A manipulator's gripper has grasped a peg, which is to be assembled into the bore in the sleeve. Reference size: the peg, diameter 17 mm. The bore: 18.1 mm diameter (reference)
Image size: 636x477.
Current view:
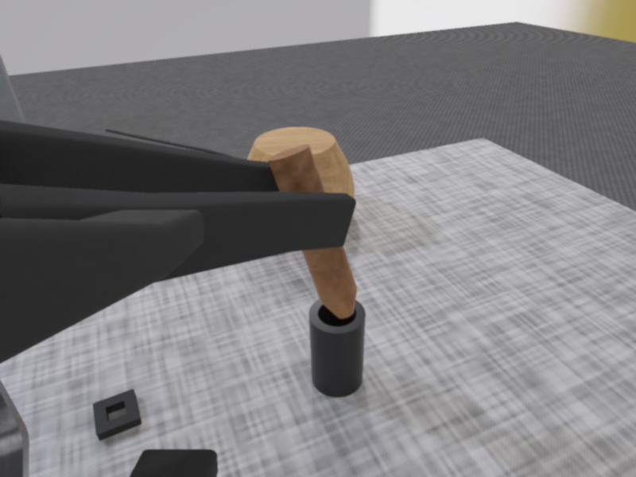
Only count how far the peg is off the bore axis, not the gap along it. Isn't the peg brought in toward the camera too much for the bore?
Yes

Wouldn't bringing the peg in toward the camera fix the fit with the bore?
No

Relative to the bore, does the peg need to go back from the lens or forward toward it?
Back from the lens, 8 mm.

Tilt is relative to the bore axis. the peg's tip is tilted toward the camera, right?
yes

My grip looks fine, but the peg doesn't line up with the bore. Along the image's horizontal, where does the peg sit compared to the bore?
To the right of it.

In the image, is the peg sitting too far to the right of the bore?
Yes

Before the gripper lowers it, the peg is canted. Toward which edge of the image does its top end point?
Left
